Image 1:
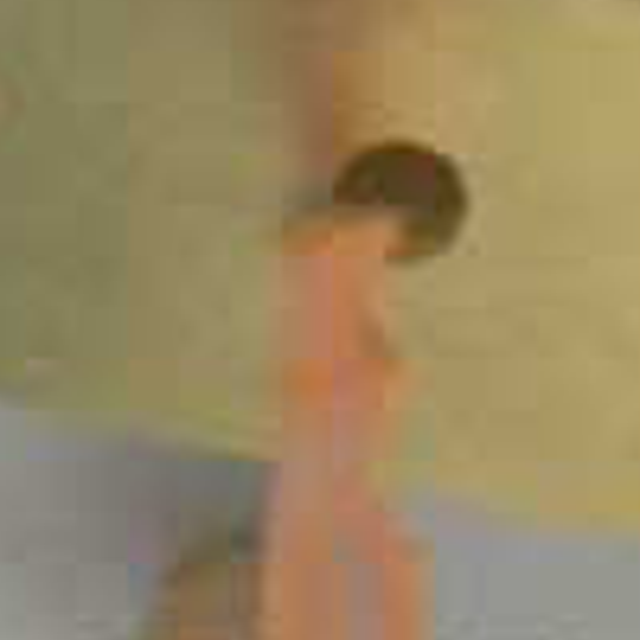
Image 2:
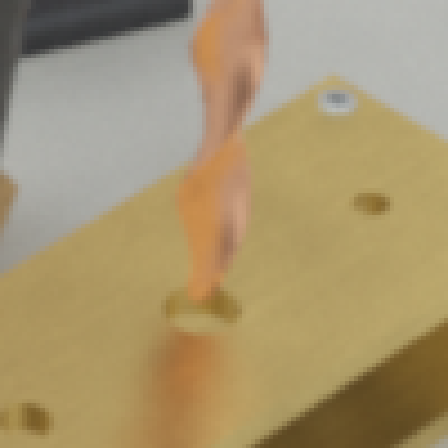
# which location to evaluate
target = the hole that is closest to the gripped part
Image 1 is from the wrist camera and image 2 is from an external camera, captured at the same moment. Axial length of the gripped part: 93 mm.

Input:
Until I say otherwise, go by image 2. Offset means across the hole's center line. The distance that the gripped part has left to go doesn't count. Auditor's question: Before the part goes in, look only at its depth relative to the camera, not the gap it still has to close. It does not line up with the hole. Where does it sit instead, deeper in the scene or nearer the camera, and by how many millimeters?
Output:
Deeper in the scene, 4.3 mm
